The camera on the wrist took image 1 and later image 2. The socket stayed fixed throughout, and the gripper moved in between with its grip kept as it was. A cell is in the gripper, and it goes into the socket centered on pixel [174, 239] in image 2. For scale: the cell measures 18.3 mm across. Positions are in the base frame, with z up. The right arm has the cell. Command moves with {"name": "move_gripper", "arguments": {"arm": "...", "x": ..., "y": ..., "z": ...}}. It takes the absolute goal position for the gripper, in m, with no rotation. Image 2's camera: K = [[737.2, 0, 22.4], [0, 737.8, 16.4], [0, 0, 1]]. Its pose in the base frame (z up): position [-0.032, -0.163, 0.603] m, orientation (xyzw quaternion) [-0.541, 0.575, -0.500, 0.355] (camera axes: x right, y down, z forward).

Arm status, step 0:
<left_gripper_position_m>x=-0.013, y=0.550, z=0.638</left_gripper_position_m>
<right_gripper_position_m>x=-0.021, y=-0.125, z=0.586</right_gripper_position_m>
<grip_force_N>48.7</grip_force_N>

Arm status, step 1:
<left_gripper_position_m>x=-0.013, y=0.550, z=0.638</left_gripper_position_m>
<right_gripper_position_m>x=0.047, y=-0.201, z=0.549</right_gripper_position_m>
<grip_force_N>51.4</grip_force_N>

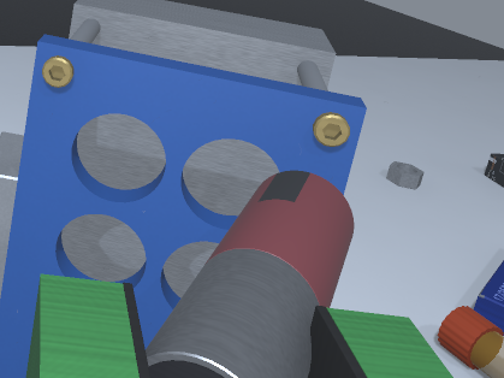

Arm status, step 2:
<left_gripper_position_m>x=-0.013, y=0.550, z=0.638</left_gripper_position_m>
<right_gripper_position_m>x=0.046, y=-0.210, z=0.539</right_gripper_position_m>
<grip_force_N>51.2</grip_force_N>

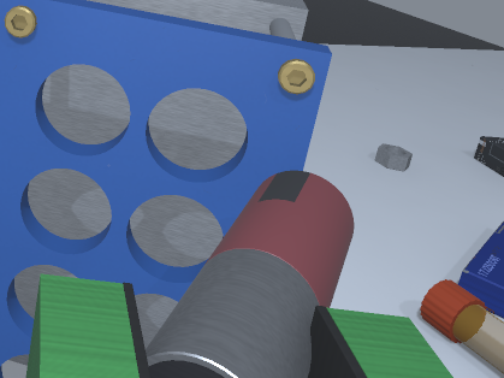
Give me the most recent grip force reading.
51.2 N

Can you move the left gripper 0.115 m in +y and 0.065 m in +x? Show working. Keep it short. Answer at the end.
Now at x=-0.013, y=0.550, z=0.638
Move by x=0.065, y=0.115, z=0.000
x: -0.013 + 0.065 = 0.052
y: 0.550 + 0.115 = 0.665
z: 0.638 + 0.000 = 0.638
Answer: {"name": "move_gripper", "arguments": {"arm": "left", "x": 0.052, "y": 0.665, "z": 0.638}}

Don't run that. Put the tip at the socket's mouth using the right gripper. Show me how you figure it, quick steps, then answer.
Now at x=0.046, y=-0.210, z=0.539
Move by x=0.018, y=0.015, z=-0.017
x: 0.046 + 0.018 = 0.064
y: -0.210 + 0.015 = -0.195
z: 0.539 - 0.017 = 0.522
Answer: {"name": "move_gripper", "arguments": {"arm": "right", "x": 0.064, "y": -0.195, "z": 0.522}}
